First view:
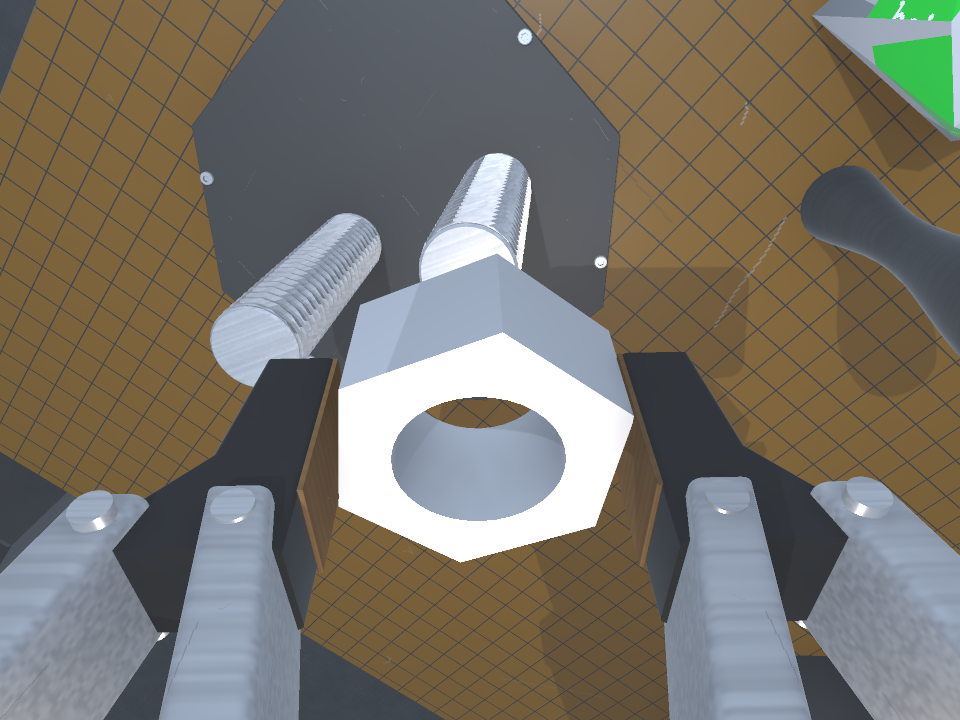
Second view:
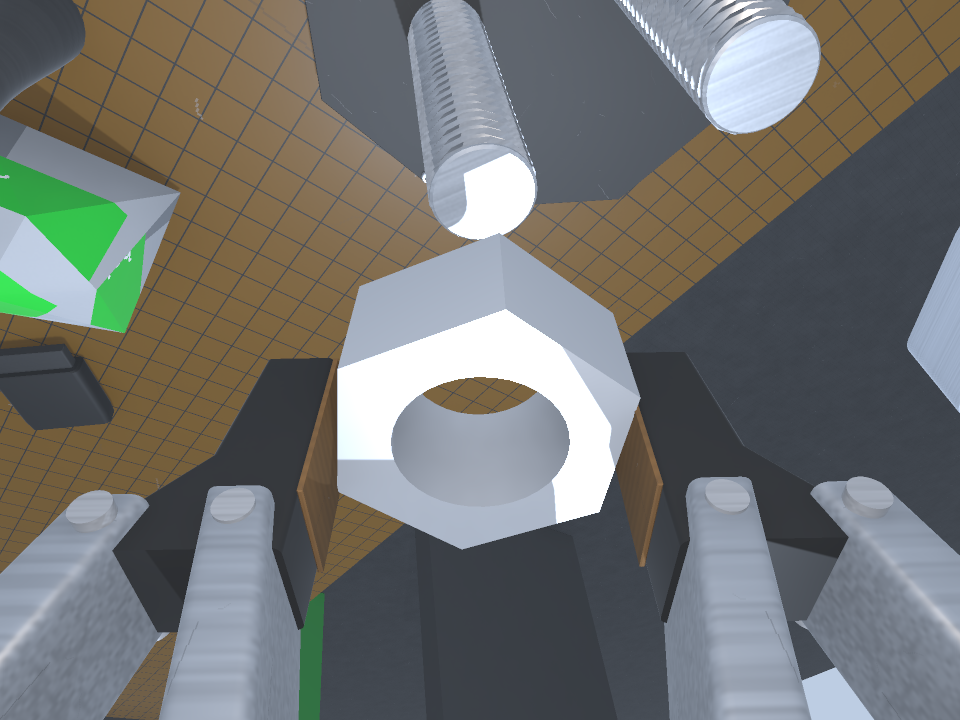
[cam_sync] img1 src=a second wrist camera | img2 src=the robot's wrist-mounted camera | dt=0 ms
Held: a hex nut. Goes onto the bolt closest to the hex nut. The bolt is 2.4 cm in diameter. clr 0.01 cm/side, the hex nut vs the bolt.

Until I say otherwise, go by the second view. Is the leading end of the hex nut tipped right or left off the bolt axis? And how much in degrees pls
5° right

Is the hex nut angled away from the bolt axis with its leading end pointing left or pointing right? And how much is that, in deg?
5° right

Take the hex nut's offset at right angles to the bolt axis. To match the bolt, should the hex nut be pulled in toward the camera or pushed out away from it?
Pushed out

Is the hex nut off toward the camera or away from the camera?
toward the camera

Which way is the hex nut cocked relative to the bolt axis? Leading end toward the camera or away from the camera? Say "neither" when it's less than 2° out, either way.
away

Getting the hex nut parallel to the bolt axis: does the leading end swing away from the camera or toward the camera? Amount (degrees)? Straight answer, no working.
10° toward
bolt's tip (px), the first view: x=467, y=273
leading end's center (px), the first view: x=477, y=373
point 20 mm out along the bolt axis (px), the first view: x=456, y=307
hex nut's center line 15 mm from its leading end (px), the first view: x=478, y=437
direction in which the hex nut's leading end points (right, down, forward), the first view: [-0.01, -0.60, 0.80]
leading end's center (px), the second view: x=478, y=357
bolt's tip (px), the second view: x=484, y=196
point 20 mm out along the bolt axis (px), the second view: x=497, y=253
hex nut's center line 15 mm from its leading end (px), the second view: x=480, y=420
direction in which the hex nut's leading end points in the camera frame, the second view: [-0.01, -0.60, 0.80]
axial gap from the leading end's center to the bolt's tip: 47.1 mm
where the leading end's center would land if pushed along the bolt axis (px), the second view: x=451, y=198
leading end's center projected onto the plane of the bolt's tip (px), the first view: x=498, y=275
